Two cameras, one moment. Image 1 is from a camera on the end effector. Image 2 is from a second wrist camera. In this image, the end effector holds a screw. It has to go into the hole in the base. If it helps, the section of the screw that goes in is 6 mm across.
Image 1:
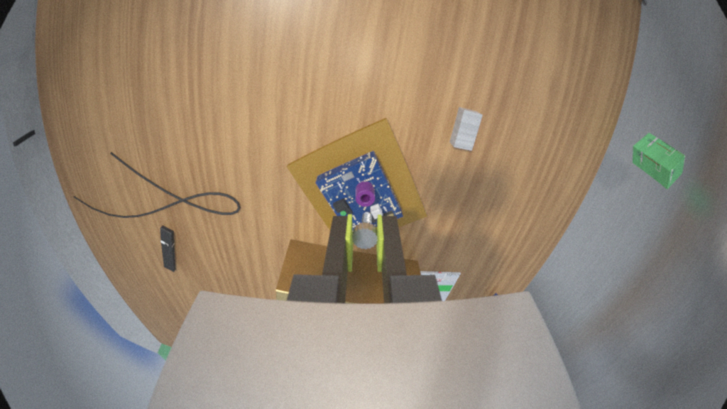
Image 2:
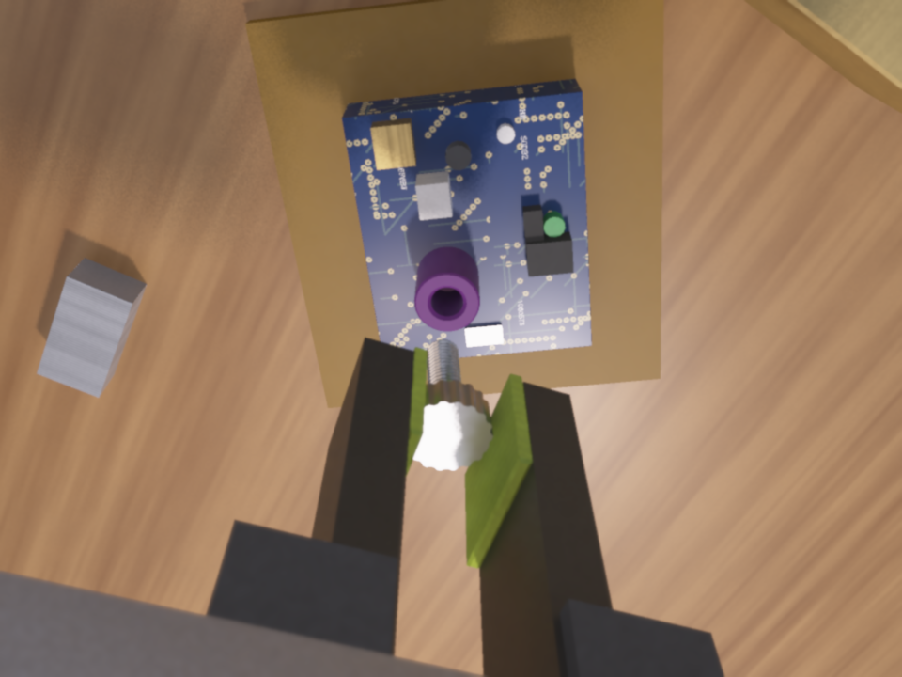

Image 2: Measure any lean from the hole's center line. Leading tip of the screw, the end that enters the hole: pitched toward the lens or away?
Toward the lens
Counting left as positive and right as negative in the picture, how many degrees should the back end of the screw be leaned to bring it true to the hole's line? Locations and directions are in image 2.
3.5°
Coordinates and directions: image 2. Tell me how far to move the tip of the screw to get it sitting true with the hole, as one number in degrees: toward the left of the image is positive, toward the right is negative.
-3.5°
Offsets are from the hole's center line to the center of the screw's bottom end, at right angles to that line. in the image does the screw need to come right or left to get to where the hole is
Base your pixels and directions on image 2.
right
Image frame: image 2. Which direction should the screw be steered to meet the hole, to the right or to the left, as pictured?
It should be steered to the right.
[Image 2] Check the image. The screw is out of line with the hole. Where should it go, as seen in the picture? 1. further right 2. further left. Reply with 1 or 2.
1
